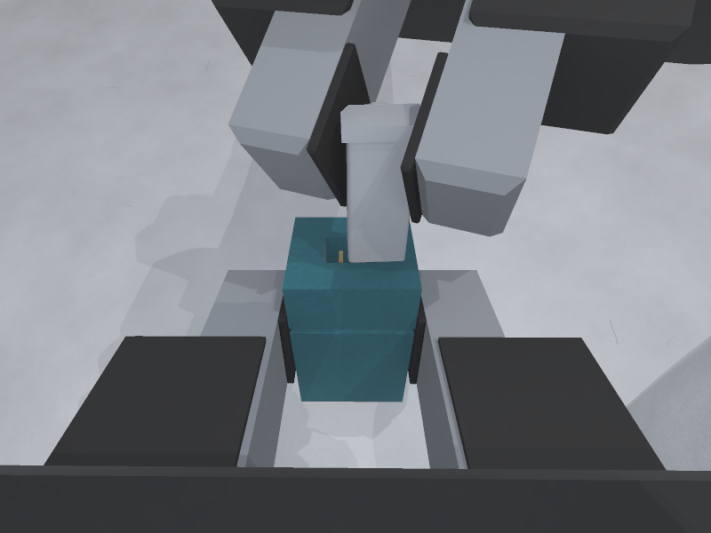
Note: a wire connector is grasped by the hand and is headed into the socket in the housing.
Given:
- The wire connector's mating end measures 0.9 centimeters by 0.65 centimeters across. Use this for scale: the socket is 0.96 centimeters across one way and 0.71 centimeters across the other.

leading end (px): (375, 249)
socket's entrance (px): (352, 249)
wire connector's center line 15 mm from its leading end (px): (379, 167)
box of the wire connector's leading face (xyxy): [346, 237, 405, 264]
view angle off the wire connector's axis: 50 deg
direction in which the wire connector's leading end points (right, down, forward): [0.01, 0.73, 0.68]
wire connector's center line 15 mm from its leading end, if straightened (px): (379, 167)
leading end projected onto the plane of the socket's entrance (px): (374, 261)
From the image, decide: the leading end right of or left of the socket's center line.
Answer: right
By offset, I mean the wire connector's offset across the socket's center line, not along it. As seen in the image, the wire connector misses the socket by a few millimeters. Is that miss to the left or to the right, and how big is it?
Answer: To the right, 3.9 mm
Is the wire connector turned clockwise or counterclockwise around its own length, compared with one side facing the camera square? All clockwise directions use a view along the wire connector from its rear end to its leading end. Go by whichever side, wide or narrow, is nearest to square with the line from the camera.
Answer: counterclockwise
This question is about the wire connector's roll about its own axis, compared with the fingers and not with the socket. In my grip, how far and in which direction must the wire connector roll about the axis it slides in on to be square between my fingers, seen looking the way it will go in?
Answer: 25° clockwise
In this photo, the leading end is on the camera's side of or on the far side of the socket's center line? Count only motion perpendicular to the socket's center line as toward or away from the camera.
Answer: camera's side
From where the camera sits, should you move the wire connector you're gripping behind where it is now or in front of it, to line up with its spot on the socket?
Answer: Behind
